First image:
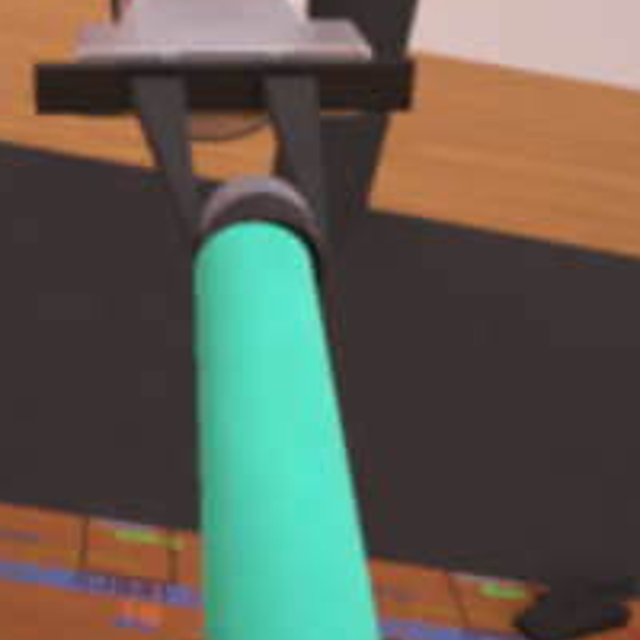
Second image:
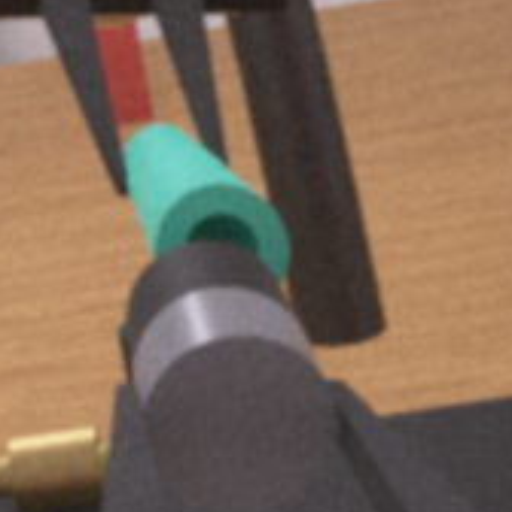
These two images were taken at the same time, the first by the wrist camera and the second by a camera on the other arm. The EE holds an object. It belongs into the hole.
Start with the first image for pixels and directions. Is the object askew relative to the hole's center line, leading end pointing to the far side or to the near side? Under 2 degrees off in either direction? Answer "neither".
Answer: Near side
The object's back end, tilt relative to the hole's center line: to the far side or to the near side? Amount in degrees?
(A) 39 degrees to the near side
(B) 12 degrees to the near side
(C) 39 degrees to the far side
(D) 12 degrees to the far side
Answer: D
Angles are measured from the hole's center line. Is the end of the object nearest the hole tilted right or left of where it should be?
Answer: right
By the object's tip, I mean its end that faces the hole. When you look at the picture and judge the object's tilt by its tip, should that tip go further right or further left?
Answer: The tip should go further left.
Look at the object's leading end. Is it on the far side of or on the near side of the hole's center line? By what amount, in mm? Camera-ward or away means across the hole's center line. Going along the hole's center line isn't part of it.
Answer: 6 mm to the near side
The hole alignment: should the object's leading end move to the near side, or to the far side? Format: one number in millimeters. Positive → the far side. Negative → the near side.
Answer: +6
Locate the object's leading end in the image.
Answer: (252, 271)
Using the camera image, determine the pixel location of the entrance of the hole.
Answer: (267, 272)
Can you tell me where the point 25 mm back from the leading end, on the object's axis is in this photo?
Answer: (260, 346)
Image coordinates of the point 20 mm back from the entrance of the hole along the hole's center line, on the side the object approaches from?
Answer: (277, 308)
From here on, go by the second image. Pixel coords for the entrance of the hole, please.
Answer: (206, 316)
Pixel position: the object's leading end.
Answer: (221, 251)
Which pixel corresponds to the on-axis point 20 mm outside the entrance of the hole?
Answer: (190, 263)
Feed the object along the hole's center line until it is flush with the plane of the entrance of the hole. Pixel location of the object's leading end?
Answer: (234, 285)
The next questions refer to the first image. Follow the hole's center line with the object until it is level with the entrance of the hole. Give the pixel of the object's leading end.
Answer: (247, 249)
